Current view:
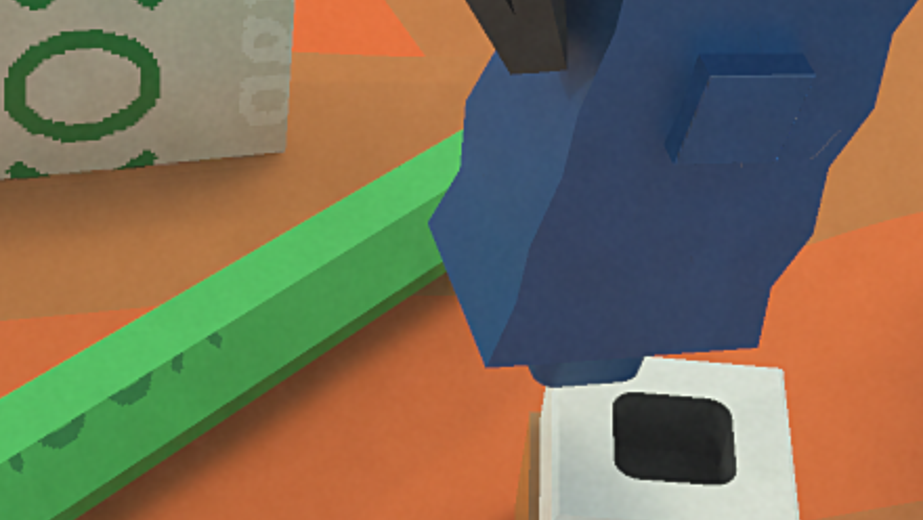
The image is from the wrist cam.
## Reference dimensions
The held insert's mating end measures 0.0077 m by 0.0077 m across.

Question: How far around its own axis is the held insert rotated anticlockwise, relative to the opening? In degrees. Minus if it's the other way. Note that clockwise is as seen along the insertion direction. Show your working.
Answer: Across its tip, its midline runs from [517, 347] to [623, 340]
Matched to the opening, that would run from [514, 332] to [626, 354]
So it's rolled about 20° anticlockwise
=> 20
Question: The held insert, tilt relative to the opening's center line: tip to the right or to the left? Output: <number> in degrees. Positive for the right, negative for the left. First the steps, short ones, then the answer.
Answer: Tip at [570, 343]
20 mm back along its center line: [659, 120]
If it were straight, that would be at [613, 101]
The difference has a component of 49.1 px to the right
At about 16.65 px/mm, that's 49.1 / 16.65 = 2.9 mm
Its tail end leans asin(2.9 / 20) = 8° that way, so its tip points to the left
=> -8
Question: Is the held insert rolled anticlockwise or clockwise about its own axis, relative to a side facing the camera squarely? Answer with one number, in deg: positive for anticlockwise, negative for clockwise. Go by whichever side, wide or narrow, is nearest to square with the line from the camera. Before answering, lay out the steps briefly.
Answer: Across its tip, its midline runs from [517, 347] to [623, 340]
Square to the camera, that would run from [516, 322] to [624, 365]
So it's rolled about 35° anticlockwise
=> 35
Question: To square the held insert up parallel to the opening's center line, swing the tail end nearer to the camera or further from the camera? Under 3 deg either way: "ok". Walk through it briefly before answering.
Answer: If it were straight, the held insert would be seen about 48° from end-on
It's seen about 46° from end-on
Its tail end leans 48 - 46 = 2° nearer to the camera, so its tip points further from the camera
=> ok
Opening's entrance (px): [674, 437]
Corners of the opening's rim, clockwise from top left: [611, 389], [731, 400], [738, 487], [614, 477]
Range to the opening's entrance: 14.7 cm
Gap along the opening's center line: 7.1 mm
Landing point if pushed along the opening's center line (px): [557, 419]
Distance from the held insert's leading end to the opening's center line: 8.1 mm
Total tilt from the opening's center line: 9 deg
